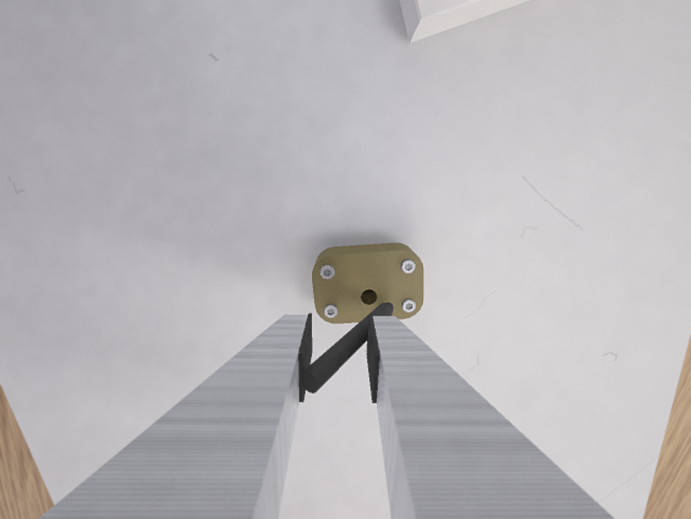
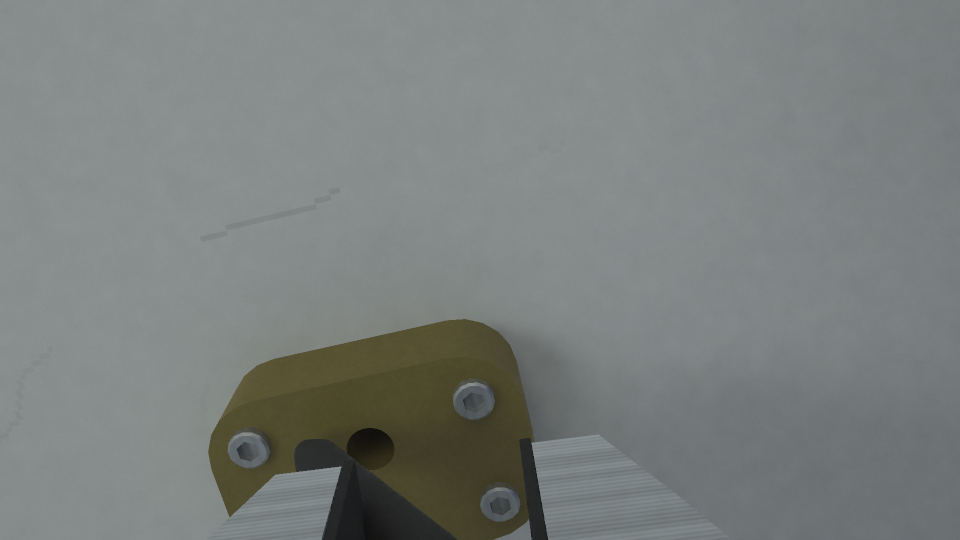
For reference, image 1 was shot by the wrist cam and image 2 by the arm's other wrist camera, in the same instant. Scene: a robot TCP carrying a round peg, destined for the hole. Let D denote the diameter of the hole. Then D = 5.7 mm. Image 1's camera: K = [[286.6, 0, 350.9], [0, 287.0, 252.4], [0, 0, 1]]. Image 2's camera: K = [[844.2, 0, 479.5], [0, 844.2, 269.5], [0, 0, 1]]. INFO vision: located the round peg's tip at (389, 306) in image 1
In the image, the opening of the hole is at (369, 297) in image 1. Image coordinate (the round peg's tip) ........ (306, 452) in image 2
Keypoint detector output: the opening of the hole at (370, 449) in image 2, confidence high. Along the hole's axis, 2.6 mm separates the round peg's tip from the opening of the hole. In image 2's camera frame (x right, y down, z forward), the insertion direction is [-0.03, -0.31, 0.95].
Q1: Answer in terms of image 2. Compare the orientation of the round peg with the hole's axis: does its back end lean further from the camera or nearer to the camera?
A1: nearer

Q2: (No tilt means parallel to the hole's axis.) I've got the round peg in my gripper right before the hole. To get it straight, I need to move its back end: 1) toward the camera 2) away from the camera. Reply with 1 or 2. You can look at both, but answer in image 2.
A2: 2
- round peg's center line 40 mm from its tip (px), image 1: (315, 376)
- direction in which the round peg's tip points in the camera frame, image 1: [0.52, -0.24, 0.82]
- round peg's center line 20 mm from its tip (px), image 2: (388, 521)
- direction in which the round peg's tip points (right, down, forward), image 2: [-0.56, -0.16, 0.82]
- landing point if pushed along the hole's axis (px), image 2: (310, 440)
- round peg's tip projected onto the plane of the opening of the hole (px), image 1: (388, 303)
